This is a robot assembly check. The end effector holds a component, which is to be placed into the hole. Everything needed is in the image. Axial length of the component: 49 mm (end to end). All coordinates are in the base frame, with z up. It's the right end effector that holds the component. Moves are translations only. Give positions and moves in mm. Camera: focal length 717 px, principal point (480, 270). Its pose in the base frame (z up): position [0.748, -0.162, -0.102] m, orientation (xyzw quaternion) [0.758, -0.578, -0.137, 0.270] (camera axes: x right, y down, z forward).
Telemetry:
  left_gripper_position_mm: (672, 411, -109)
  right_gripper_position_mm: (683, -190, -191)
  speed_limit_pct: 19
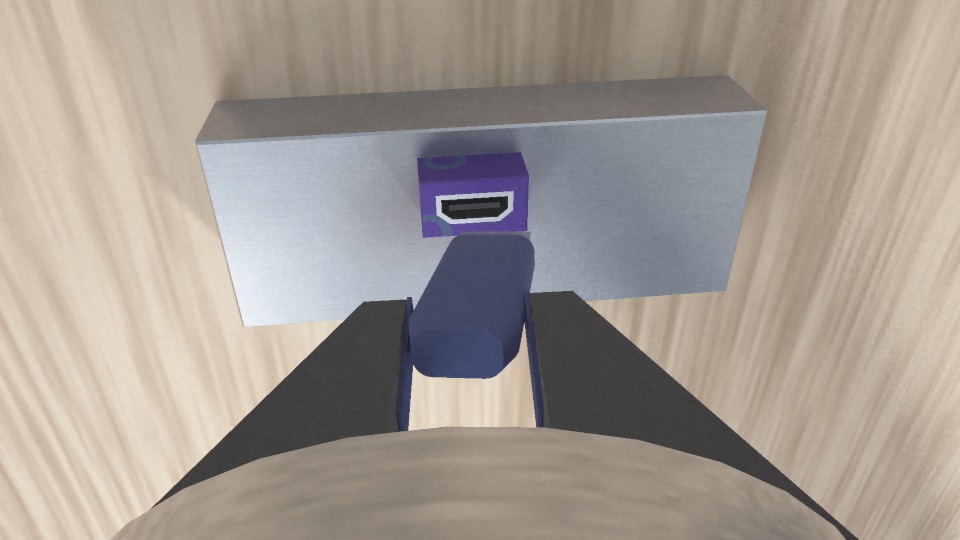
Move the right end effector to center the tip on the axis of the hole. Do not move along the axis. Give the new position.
(682, -187, -191)
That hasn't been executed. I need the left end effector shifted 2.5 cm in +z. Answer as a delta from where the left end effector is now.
(0, 0, 25)
